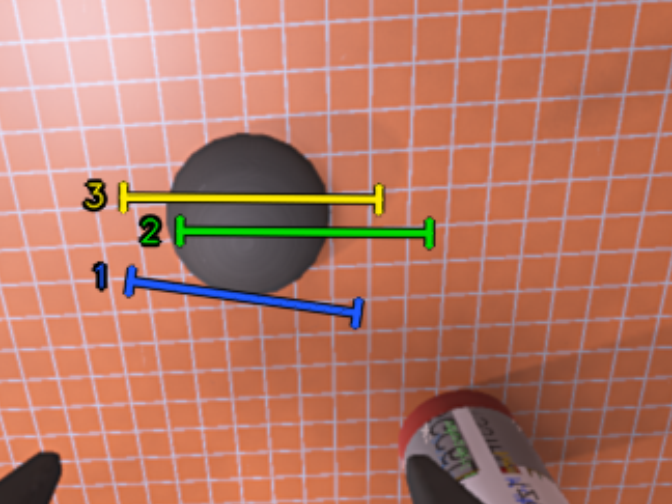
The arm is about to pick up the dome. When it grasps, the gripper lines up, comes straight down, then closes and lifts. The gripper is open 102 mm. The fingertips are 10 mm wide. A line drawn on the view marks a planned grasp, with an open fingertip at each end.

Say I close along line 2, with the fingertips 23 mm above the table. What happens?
A finger hits the dome on the way in.
